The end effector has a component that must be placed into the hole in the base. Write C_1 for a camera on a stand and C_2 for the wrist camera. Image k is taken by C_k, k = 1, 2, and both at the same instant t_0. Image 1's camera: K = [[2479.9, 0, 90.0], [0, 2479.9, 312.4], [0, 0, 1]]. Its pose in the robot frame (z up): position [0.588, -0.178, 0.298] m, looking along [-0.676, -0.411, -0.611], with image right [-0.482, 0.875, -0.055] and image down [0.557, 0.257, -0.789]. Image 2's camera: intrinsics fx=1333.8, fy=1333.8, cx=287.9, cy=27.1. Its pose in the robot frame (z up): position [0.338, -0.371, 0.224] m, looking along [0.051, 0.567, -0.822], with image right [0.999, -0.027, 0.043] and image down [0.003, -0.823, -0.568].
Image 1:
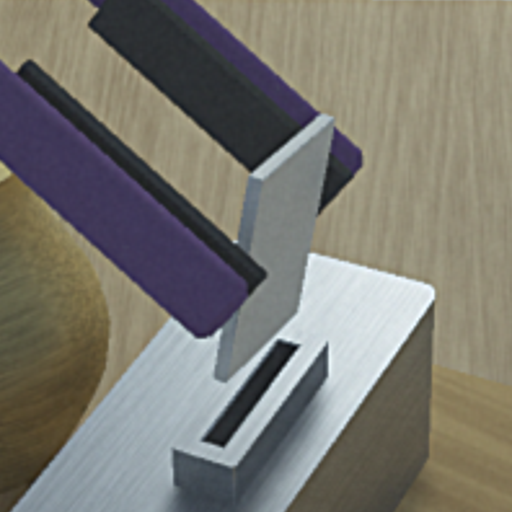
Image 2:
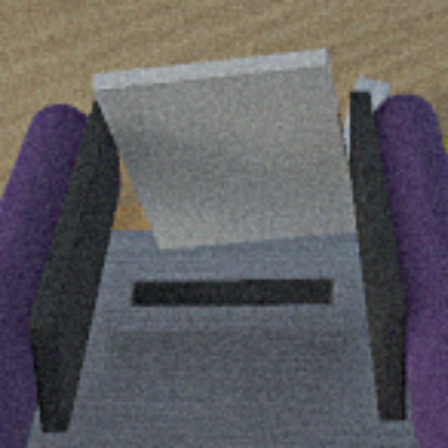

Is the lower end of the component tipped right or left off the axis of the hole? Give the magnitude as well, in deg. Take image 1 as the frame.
9.8° left

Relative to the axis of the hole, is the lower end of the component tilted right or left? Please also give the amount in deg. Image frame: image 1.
9.8° left

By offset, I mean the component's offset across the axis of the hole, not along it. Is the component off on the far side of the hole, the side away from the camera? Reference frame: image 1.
No

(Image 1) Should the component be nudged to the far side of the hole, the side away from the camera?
Yes

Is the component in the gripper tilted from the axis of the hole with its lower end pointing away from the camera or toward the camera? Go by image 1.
Toward

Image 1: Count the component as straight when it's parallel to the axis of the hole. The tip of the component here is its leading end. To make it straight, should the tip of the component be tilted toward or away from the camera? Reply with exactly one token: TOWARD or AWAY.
AWAY

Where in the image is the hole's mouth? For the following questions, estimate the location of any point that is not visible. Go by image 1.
(251, 391)

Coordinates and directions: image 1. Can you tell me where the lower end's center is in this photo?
(256, 345)

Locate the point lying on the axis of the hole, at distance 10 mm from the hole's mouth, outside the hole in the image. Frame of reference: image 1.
(250, 337)

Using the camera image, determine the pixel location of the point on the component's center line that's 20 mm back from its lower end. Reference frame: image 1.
(279, 223)

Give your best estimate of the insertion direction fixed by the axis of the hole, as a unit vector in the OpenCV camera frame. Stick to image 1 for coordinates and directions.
[0.06, 0.79, 0.61]

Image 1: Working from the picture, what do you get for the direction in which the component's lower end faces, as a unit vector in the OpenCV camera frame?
[-0.12, 0.85, 0.51]

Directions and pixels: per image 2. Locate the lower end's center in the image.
(259, 233)

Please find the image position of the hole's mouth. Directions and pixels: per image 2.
(233, 291)

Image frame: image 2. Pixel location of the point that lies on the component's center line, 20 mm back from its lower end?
(230, 136)

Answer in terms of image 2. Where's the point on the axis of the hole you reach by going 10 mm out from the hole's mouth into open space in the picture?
(234, 257)

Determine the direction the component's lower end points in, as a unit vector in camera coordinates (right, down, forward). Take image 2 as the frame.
[0.14, 0.64, 0.76]

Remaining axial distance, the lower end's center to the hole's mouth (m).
0.011 m

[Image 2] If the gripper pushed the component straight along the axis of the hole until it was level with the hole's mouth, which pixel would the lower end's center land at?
(257, 273)

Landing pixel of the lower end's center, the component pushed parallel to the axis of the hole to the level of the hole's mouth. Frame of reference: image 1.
(257, 408)
